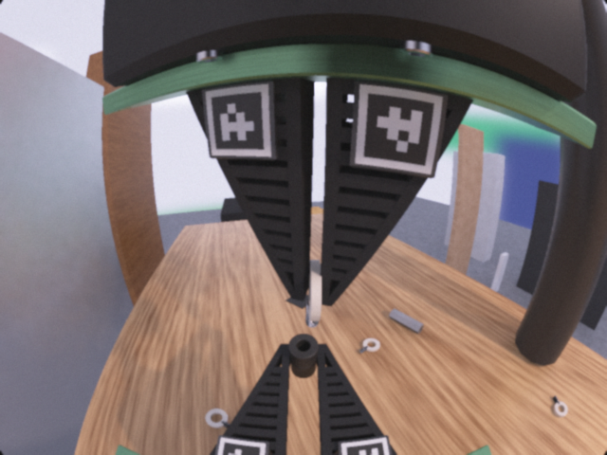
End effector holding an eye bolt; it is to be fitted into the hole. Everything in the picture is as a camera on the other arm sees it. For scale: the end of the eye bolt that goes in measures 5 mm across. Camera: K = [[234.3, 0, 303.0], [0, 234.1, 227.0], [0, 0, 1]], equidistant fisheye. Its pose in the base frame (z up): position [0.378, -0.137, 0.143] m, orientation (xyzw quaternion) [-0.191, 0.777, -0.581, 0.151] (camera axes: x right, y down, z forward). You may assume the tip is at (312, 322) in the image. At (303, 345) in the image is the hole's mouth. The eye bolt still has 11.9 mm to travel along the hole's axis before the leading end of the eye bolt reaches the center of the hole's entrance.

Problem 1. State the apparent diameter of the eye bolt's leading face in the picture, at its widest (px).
13 px

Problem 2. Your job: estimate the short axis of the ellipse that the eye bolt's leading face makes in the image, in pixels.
10 px

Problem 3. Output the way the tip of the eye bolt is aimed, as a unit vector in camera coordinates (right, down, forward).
[-0.01, 0.83, 0.56]

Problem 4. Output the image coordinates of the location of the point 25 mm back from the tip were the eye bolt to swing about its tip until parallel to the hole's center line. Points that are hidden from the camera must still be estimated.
(314, 275)

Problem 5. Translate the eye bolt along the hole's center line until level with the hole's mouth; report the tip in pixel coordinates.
(311, 338)

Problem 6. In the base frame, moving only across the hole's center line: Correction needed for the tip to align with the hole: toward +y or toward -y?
+y

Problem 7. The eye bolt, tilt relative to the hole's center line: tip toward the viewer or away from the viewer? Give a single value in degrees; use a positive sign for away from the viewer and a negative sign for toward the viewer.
1

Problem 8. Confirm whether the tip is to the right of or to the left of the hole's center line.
right

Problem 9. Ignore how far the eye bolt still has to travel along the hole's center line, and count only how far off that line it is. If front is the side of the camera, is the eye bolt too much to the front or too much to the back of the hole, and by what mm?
Too much to the back, 3.5 mm.

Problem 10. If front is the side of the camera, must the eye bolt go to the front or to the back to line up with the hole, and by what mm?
To the front, 3.5 mm.

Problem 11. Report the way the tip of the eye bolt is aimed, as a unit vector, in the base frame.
[0.16, -0.26, -0.95]

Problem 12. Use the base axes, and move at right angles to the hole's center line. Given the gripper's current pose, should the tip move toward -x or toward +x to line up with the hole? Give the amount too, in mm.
+x, 1.3 mm
